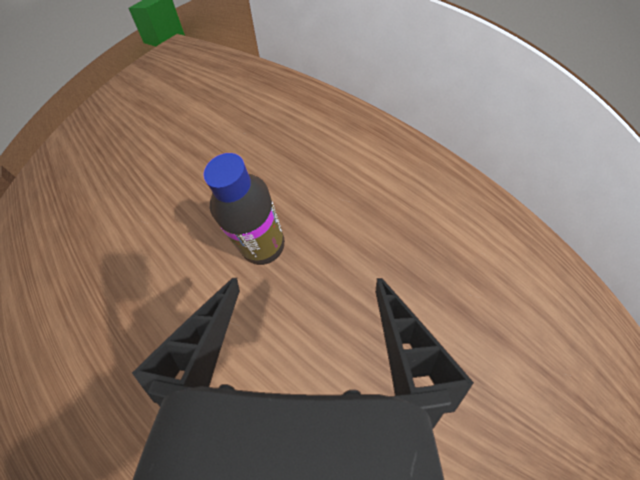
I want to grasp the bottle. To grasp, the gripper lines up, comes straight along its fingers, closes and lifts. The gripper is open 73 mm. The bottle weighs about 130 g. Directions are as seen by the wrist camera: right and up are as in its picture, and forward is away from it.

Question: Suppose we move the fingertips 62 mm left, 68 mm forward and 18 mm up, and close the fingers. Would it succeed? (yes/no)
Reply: no
